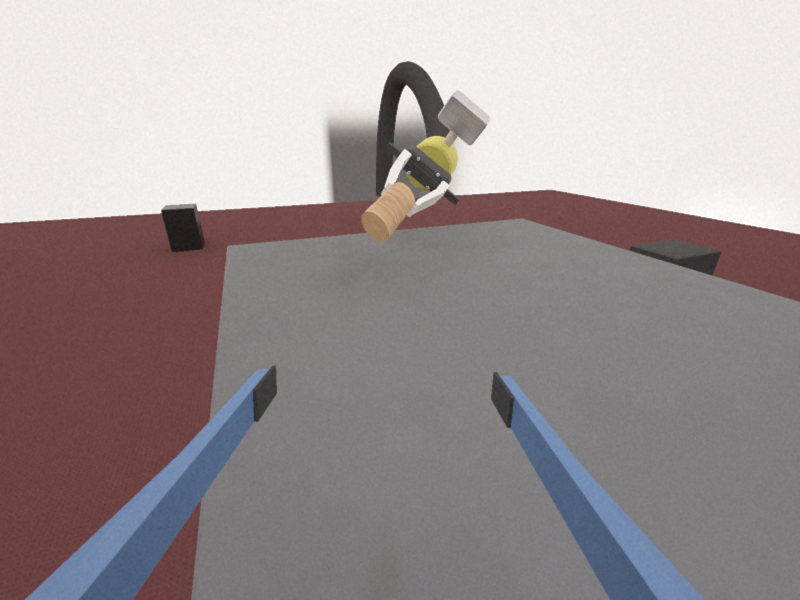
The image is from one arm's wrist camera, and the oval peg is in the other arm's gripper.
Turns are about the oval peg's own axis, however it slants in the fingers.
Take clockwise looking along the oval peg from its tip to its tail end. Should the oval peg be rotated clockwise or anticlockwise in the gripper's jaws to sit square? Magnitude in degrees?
anticlockwise, 16°

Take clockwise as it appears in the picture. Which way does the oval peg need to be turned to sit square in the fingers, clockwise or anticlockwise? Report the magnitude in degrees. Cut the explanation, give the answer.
anticlockwise, 16°

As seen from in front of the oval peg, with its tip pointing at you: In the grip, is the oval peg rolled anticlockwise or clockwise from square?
clockwise
